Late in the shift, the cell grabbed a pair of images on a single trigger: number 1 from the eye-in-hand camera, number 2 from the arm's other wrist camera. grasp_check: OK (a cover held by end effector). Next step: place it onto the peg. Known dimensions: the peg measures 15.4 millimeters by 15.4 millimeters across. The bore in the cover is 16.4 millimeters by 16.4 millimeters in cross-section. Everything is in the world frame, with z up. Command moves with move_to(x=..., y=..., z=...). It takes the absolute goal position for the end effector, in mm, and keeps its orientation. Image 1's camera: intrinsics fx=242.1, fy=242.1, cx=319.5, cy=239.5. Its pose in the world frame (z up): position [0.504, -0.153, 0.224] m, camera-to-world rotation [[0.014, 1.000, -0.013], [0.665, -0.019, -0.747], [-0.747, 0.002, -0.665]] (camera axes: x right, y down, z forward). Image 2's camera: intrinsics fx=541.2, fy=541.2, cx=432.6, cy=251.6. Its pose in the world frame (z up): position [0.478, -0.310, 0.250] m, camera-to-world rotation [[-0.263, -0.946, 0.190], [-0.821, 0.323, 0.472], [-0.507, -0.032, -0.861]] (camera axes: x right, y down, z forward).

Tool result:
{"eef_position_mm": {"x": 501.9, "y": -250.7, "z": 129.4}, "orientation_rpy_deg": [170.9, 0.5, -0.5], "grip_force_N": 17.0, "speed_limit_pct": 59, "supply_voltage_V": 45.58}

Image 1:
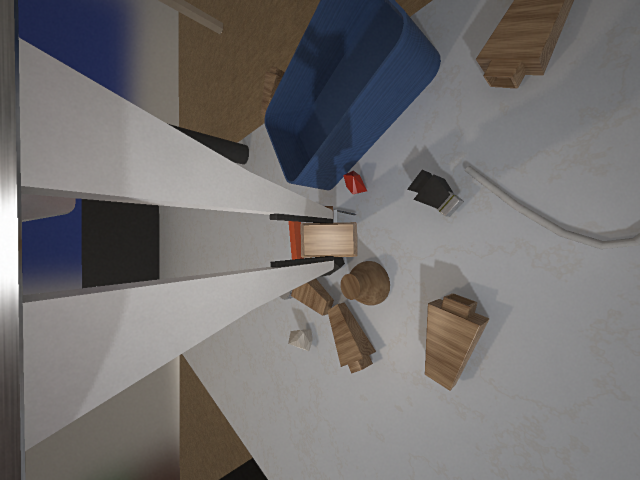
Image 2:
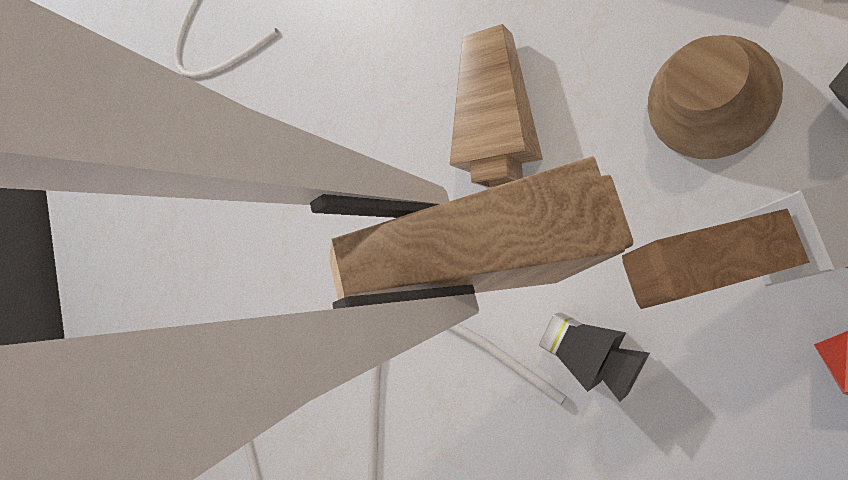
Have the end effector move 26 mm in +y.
move_to(x=501.9, y=-224.7, z=129.4)
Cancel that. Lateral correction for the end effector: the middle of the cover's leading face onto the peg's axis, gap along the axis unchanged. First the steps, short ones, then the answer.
Now at {"x": 501.9, "y": -250.7, "z": 129.4}
Move by {"x": -17.7, "y": -3.0, "z": 3.0}
x: 501.9 - 17.7 = 484.2
y: -250.7 - 3.0 = -253.7
z: 129.4 + 3.0 = 132.4
=> move_to(x=484.2, y=-253.7, z=132.4)
